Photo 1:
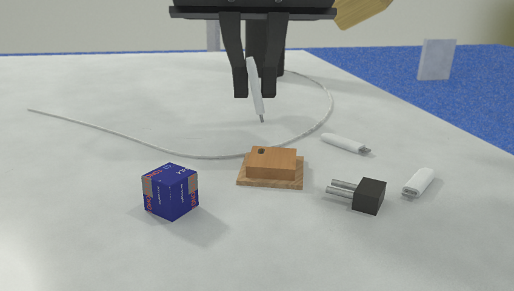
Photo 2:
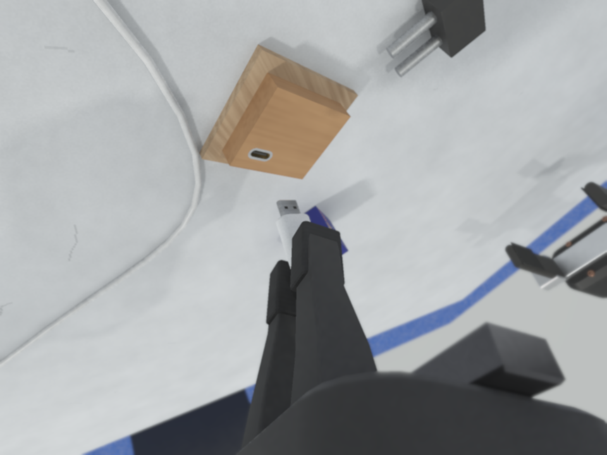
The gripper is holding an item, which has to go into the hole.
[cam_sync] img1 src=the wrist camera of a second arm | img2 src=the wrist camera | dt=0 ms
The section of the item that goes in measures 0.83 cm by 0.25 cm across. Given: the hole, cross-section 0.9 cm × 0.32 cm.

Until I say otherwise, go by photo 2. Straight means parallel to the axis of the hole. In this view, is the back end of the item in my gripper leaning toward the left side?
Yes
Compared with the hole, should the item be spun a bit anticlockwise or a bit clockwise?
clockwise
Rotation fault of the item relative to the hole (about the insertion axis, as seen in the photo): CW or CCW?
CCW
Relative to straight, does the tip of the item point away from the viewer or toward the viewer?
toward
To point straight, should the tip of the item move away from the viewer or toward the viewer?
away
